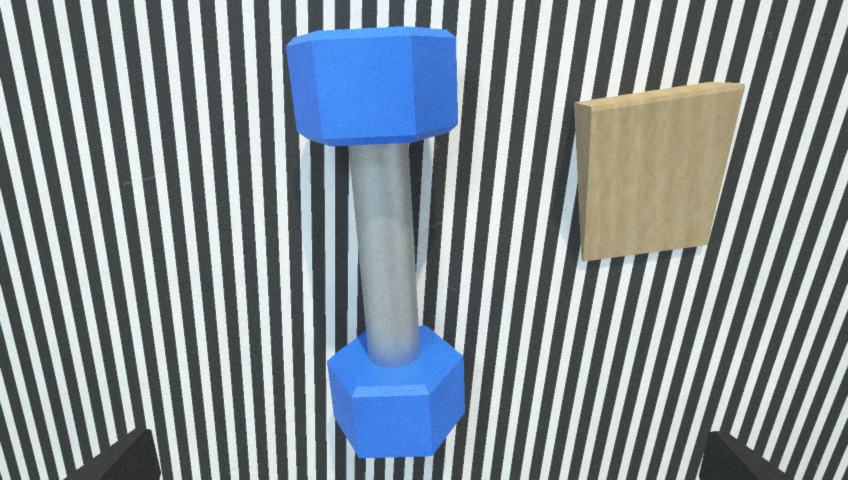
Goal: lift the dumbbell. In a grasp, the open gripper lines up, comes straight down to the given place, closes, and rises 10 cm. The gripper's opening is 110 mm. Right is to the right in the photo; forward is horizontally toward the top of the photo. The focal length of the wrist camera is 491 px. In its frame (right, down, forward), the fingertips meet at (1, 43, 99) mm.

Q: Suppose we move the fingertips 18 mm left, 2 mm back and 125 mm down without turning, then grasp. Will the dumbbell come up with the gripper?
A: Yes

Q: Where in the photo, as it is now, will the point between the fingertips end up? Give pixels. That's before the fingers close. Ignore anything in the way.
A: (387, 247)

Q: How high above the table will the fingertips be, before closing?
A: 22 mm

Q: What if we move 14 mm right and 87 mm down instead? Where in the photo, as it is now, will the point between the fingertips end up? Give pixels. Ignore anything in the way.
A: (465, 278)

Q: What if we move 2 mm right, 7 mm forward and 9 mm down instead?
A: (438, 394)

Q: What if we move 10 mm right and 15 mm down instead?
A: (471, 404)

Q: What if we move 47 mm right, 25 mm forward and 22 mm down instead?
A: (637, 294)

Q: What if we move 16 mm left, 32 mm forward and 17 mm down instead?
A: (353, 270)
